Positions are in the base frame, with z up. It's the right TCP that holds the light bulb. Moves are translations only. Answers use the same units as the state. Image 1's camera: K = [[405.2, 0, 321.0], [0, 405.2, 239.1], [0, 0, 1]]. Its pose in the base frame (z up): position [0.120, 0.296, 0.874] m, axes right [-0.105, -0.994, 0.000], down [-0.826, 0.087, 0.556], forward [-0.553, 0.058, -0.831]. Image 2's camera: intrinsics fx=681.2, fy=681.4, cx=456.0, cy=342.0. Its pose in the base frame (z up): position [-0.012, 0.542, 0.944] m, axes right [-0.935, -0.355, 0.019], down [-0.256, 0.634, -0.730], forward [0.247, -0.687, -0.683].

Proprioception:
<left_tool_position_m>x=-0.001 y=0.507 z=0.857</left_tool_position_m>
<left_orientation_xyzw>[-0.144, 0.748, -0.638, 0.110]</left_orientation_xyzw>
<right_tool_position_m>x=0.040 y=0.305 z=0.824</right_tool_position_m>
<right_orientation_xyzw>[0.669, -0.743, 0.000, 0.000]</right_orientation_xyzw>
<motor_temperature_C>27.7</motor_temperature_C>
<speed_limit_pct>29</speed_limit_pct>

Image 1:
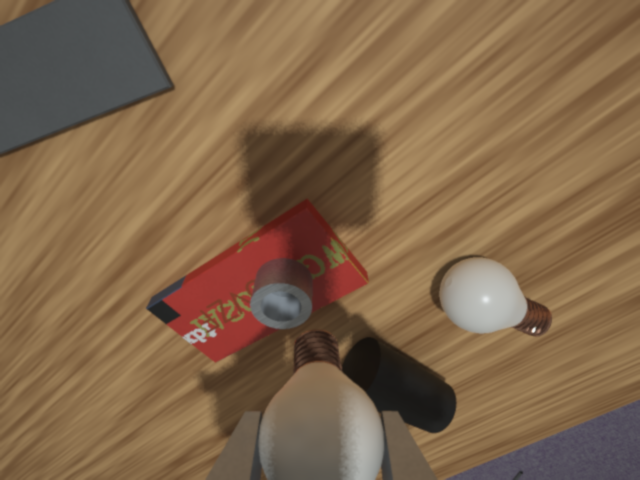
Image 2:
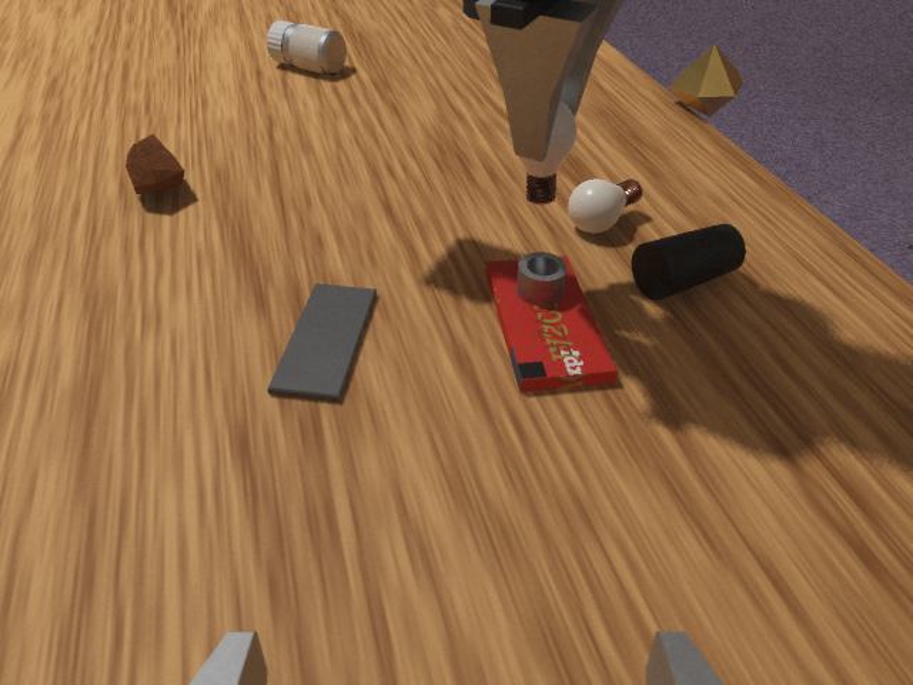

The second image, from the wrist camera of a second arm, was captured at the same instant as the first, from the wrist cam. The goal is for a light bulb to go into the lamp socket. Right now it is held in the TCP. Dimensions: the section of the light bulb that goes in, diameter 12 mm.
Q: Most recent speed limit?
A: 29%
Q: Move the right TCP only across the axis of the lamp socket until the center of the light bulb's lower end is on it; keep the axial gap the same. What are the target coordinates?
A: x=0.033 y=0.317 z=0.824
